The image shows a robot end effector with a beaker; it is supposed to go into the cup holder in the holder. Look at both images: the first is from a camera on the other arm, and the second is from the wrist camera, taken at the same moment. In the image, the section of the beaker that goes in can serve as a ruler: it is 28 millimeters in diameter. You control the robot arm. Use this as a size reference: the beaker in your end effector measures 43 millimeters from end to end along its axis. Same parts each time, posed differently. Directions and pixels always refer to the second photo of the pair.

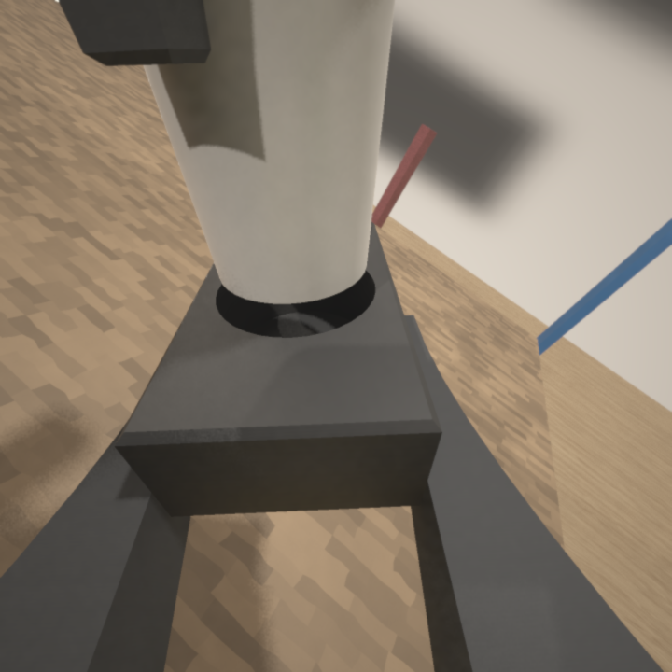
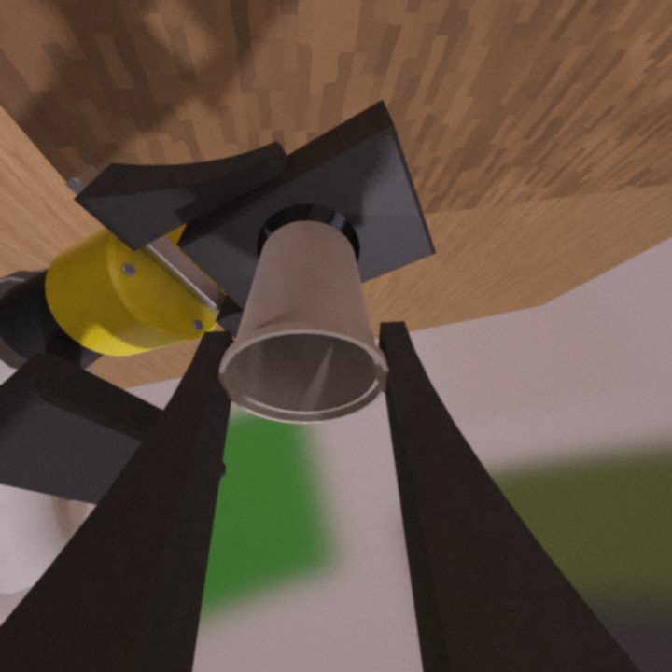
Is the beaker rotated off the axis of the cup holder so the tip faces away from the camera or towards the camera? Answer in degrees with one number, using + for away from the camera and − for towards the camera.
0
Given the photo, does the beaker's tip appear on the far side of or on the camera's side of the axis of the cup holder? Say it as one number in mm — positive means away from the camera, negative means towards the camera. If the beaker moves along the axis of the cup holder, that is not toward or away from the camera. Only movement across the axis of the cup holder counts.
0
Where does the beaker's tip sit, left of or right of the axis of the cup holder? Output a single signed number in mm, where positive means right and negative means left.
0
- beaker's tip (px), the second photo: [308, 263]
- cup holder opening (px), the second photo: [309, 252]
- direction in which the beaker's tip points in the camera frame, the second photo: [-0.04, -0.76, 0.65]
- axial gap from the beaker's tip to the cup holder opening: 5 mm

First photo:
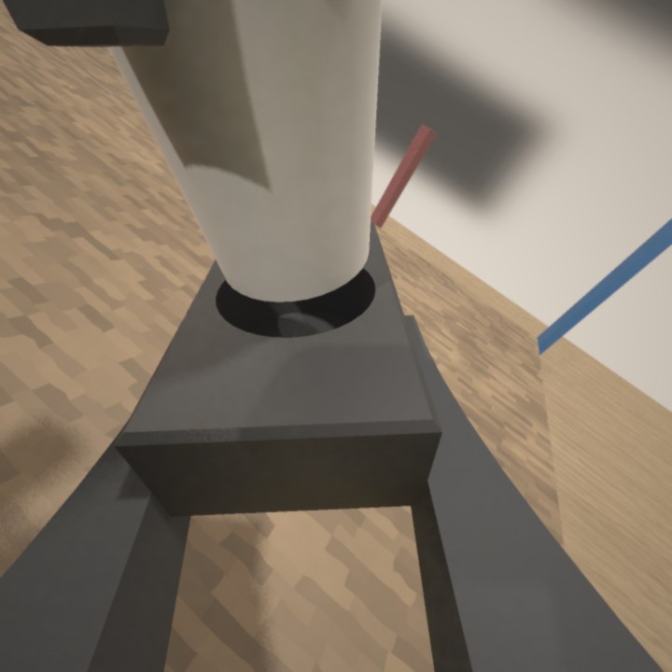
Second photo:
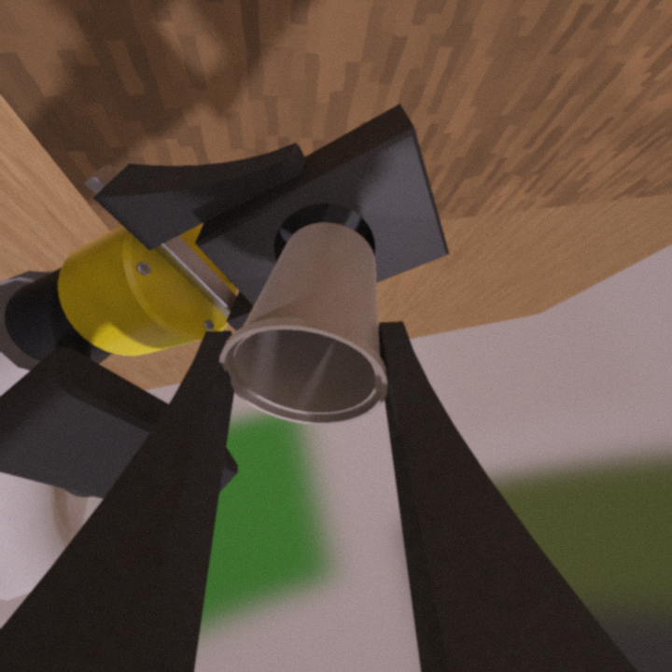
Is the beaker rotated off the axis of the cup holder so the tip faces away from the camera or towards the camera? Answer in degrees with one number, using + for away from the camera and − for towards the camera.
0
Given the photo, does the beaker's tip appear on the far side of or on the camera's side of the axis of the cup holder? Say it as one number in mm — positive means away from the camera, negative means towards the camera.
0
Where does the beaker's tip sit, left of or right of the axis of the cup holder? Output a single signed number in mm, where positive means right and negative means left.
1
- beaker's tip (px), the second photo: [329, 265]
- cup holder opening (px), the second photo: [325, 252]
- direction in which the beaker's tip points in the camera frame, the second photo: [0.12, -0.73, 0.67]
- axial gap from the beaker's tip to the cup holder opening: 7 mm

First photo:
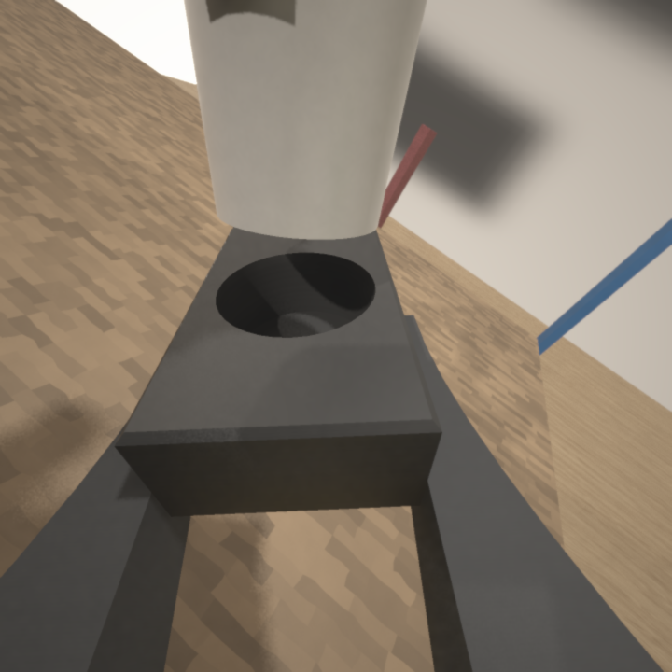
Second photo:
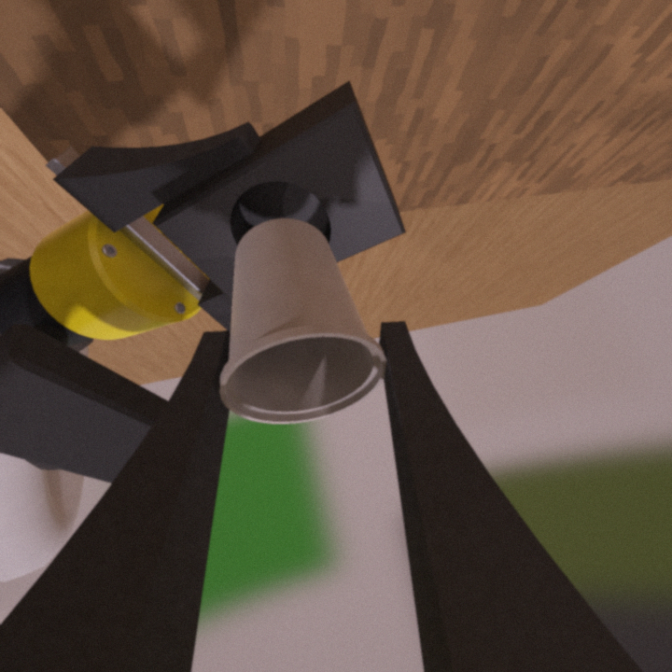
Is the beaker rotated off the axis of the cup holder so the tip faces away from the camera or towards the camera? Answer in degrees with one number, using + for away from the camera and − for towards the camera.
-1
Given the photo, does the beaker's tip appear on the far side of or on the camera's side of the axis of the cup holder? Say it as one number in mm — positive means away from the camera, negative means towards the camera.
1
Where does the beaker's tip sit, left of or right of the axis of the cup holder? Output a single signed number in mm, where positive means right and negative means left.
2
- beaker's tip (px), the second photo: [284, 260]
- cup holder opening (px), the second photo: [281, 231]
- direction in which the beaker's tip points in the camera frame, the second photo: [-0.21, -0.77, 0.60]
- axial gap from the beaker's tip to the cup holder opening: 14 mm

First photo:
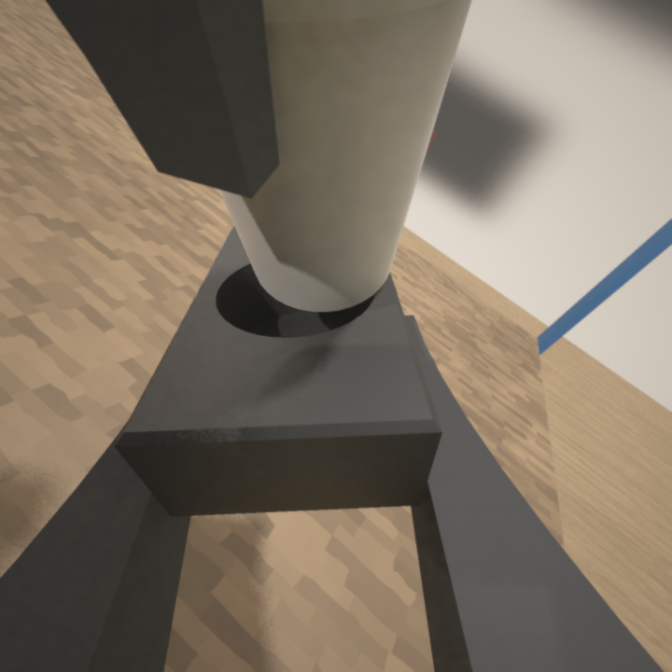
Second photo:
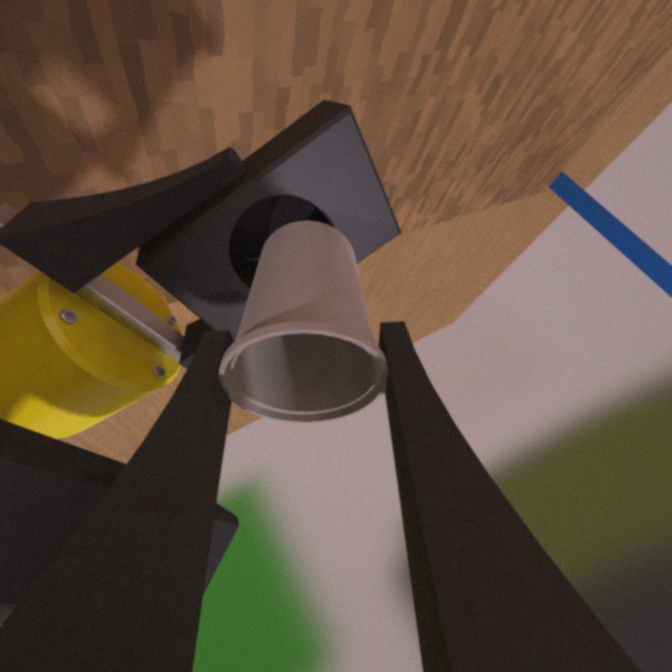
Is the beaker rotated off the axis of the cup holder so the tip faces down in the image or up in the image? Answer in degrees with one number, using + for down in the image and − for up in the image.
-10
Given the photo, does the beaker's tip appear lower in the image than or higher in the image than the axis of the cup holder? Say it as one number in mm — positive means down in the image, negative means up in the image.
3
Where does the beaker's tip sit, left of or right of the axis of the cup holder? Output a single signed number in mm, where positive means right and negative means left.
6
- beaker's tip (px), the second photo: [308, 263]
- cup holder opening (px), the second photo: [284, 250]
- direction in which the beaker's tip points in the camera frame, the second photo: [-0.04, -0.76, 0.65]
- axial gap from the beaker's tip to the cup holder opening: 5 mm

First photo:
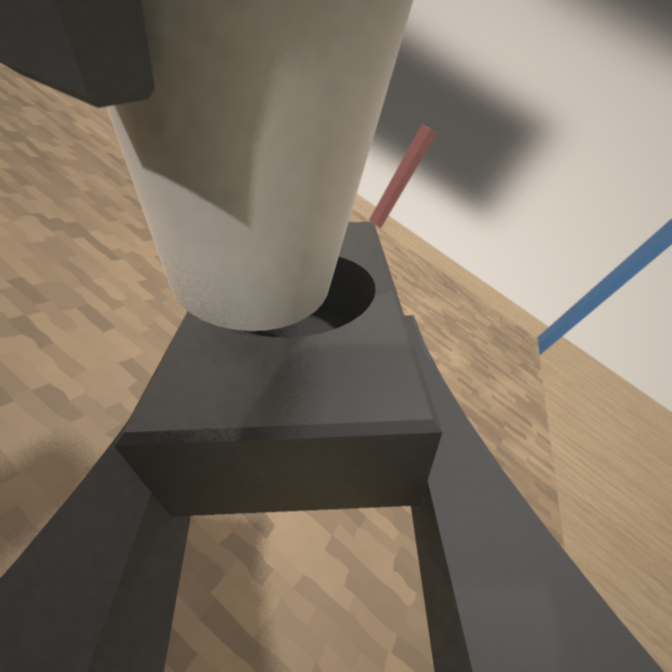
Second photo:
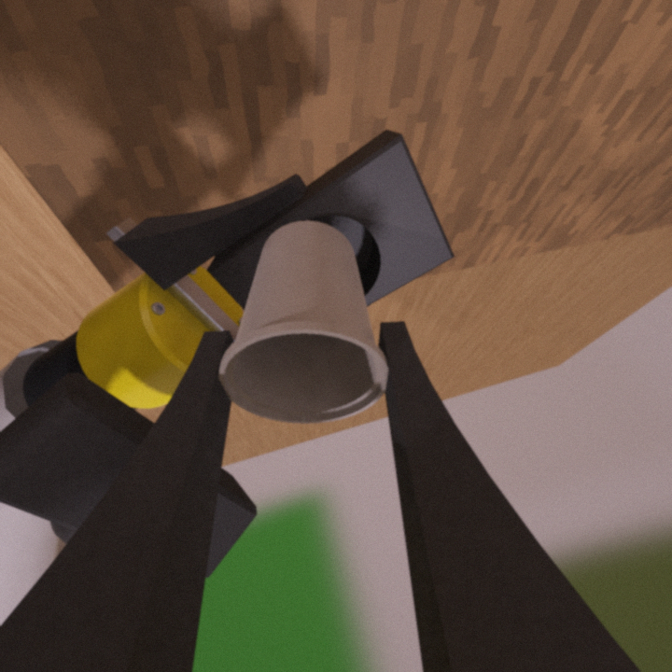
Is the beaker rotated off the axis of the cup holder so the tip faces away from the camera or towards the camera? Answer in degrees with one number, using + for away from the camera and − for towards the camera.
-14
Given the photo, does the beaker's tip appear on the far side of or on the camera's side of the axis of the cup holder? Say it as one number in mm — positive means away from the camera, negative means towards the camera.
-4
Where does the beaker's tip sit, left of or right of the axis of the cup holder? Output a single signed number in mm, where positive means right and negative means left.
-7
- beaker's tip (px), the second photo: [308, 263]
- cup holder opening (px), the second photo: [332, 266]
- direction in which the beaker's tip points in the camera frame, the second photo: [-0.04, -0.76, 0.65]
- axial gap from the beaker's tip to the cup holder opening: 6 mm
